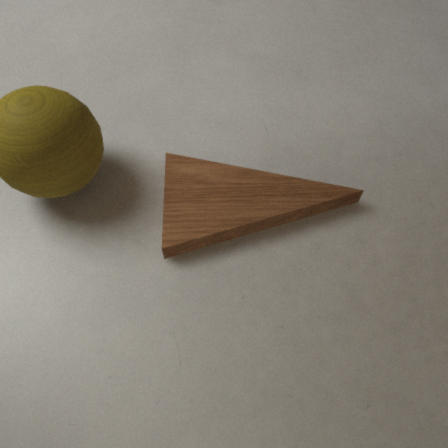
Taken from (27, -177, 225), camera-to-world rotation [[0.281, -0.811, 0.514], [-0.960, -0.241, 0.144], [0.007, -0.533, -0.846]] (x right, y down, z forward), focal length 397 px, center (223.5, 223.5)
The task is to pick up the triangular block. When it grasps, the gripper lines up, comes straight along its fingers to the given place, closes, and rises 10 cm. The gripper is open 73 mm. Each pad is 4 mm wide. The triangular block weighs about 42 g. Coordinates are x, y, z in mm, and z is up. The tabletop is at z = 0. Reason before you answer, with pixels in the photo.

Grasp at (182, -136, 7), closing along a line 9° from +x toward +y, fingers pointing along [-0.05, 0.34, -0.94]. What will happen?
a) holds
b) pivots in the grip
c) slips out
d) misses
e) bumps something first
Open fingertips: (220, 242) and (234, 156)
Their height above the table: 7 mm
Way in: clear.
The fingers overlap it by 8 mm from their tips.
Width at the pads: 54 mm
Once gripped, the pads press on it about 15° from head-on.
Weight: about 42 g
Center of mass: (231, 200)
The pads can hold that.
Answer: a
